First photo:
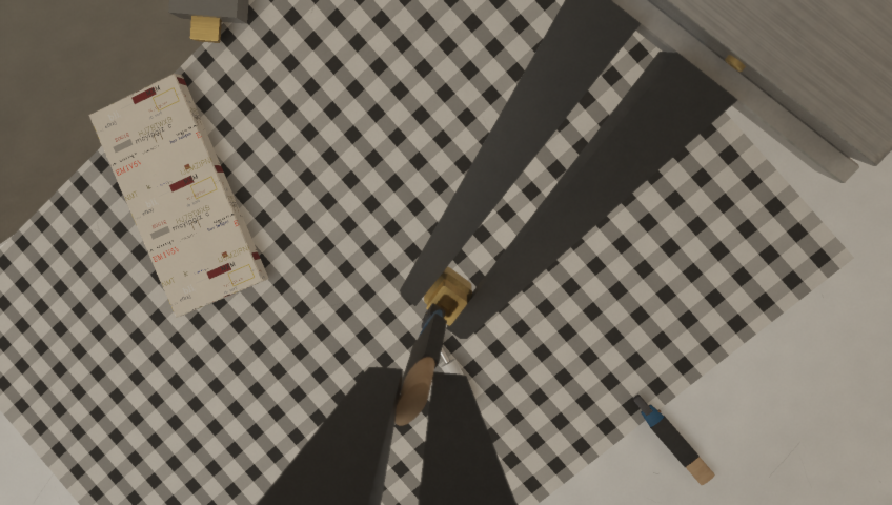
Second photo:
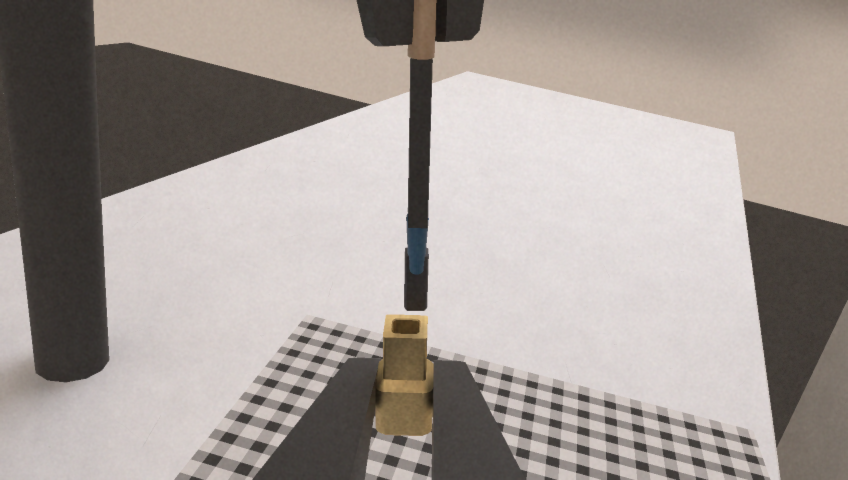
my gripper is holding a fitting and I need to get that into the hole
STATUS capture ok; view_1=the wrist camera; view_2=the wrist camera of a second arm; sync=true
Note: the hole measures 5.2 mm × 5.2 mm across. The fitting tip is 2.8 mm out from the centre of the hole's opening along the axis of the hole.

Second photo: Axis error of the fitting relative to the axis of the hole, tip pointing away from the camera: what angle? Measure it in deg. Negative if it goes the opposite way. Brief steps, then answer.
If it were straight, the fitting would be seen about 60° from end-on
It's seen about 62° from end-on
Its back end leans 62 - 60 = 2° away from the camera, so its tip points toward the camera
=> -2
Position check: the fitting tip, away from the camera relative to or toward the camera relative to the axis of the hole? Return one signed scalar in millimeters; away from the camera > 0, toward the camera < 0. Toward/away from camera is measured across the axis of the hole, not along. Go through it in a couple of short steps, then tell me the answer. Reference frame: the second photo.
The second photo: tip at [415, 306], hole at [405, 326]
The first photo: tip at [435, 312], hole at [446, 305]
Let g be the gap along the axis, d the offset away from the second photo's camera, and s the offset to the right in the second photo
s ≈ 1.8 mm
In the second photo it looks 3.9 mm out along the axis: 0.85 g + 0.53 d = 3.9
In the first photo it looks 2.3 mm out along the axis: 0.24 g + 0.86 d - 0.45 s = 2.3
Solving: g = 2.8 mm, d = 2.8 mm
=> 2.8
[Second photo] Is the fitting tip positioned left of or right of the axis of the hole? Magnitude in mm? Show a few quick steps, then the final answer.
Tip at [415, 306], hole at [405, 326]
Gap along the axis ≈ 2.8 mm
Pushed straight in, it lands at [415, 318]
Its miss has a component of 9.1 px right
Scale that way ≈ 5.03 px/mm
Offset = 9.1 / 5.03 = 1.8 mm
=> right, 1.8 mm
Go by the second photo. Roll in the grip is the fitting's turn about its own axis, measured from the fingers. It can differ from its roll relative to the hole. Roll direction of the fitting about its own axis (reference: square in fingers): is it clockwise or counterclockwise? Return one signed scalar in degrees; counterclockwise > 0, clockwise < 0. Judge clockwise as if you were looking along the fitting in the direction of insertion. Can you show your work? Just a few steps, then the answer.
Across its tip, its midline runs from [405, 306] to [425, 306]
Square in the fingers, that would run from [406, 308] to [423, 304]
So it's rolled about 29° clockwise
=> -29
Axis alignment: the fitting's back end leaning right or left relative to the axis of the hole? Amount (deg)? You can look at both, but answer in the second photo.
0°
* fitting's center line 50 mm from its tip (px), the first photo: [417, 379]
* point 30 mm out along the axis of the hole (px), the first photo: [443, 335]
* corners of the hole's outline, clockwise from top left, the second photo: [393, 318], [419, 319], [418, 333], [391, 332]
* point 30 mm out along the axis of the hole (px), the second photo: [407, 181]
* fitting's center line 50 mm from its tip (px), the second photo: [421, 45]
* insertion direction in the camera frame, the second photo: [-0.02, 0.91, 0.42]
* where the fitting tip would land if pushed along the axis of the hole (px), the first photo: [435, 310]
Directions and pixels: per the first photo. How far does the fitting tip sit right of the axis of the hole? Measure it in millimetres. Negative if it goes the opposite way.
-3.1
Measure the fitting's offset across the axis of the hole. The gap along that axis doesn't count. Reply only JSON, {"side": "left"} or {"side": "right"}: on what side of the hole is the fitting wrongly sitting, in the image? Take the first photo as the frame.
{"side": "left"}
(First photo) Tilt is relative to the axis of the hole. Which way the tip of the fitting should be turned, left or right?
It should be turned to the left.
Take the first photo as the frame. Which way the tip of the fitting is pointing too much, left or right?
It points too much to the right.
